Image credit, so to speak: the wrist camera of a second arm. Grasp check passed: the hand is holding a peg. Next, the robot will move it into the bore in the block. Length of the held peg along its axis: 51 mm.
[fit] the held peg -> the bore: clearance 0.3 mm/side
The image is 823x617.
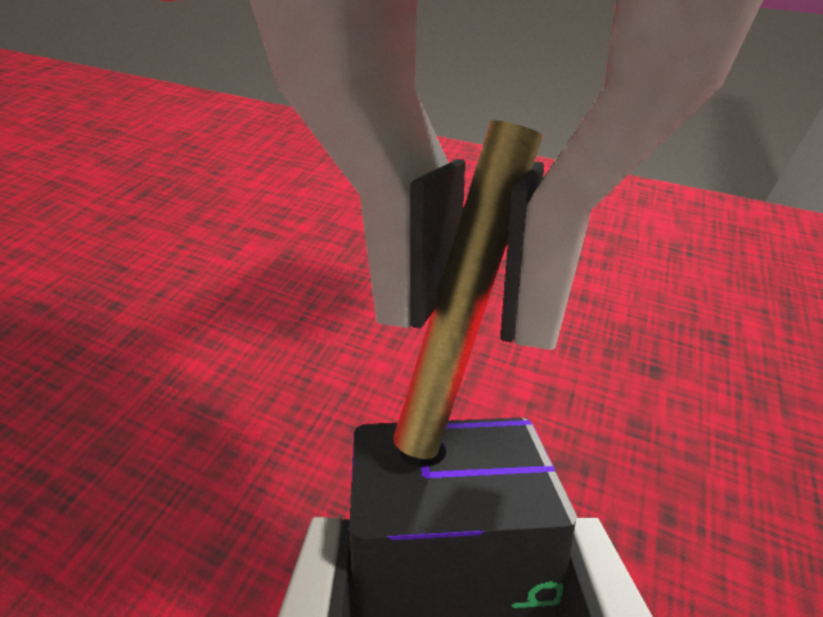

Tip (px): (415, 444)
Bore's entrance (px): (422, 450)
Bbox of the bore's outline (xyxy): [398, 435, 446, 467]
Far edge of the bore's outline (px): (422, 435)
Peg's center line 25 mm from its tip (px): (460, 302)
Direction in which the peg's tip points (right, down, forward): [-0.27, 0.93, 0.23]
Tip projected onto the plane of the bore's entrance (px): (415, 463)
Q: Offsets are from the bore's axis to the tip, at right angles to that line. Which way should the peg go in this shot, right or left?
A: It should go right.
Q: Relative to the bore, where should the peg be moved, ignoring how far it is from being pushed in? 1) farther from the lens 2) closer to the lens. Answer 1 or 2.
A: 1
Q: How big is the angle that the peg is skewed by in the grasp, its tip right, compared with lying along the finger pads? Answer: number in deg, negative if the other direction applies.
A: -12
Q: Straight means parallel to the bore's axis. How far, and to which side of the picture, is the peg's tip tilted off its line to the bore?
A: 16° to the left
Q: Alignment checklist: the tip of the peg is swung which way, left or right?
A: left
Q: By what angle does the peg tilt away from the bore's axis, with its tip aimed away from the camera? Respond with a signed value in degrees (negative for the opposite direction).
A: -9
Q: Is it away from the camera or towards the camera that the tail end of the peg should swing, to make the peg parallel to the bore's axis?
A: Towards
